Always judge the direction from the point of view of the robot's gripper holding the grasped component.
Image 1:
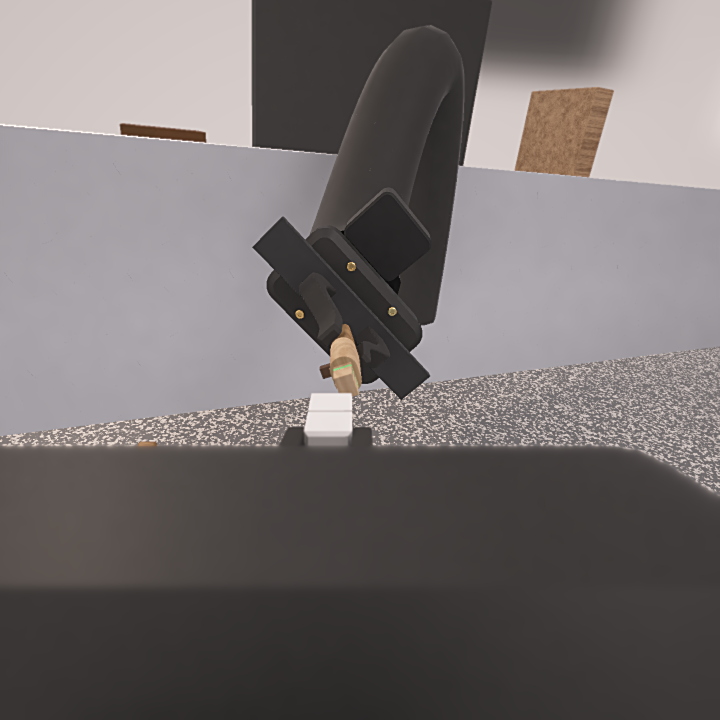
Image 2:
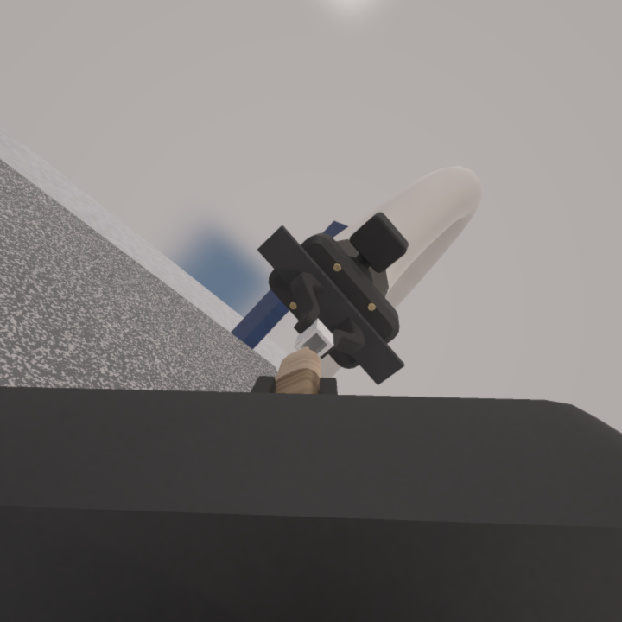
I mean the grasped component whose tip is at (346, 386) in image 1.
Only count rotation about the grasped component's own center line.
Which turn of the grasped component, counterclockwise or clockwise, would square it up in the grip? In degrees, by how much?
25 degrees clockwise
